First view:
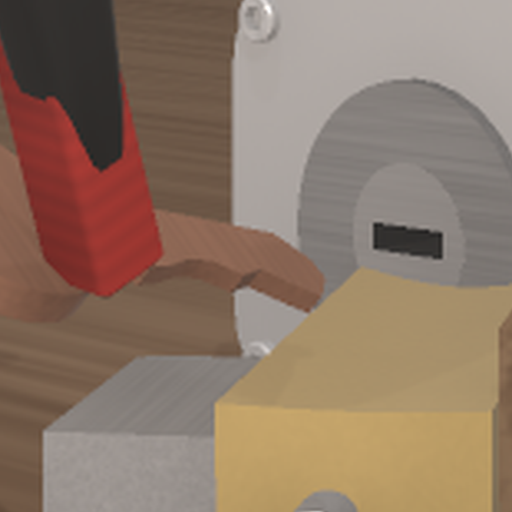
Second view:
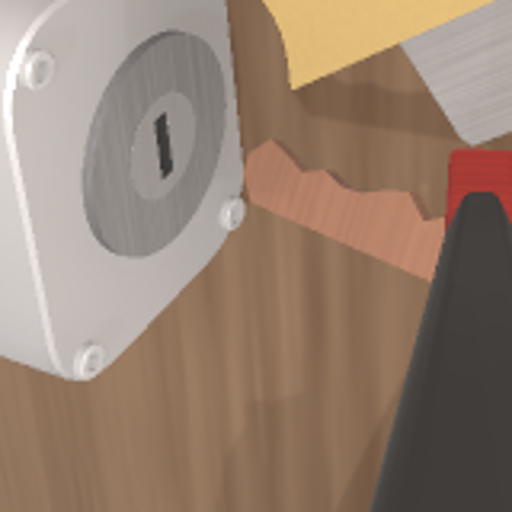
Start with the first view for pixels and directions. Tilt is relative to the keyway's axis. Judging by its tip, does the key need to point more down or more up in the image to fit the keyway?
up

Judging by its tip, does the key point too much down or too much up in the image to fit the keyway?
down

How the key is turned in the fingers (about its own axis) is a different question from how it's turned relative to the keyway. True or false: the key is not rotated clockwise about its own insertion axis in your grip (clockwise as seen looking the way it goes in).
False

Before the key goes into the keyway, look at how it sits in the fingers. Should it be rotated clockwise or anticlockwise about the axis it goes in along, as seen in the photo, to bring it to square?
It should be rotated anticlockwise.

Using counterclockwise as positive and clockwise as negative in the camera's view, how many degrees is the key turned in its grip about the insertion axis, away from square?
-27°

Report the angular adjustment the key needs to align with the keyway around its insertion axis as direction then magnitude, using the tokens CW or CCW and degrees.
CCW 36

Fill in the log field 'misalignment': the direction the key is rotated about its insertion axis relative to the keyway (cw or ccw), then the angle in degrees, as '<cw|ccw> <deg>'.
cw 36

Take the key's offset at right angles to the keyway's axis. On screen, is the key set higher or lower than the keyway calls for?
lower

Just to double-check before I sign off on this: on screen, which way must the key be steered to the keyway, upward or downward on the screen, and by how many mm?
Upward, 1.9 mm

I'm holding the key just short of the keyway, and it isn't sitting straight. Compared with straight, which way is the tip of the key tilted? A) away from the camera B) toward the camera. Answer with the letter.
A

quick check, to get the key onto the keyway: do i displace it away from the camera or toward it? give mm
toward the camera, 1.2 mm

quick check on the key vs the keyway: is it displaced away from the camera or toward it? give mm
away from the camera, 1.2 mm

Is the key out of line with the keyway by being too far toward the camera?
No
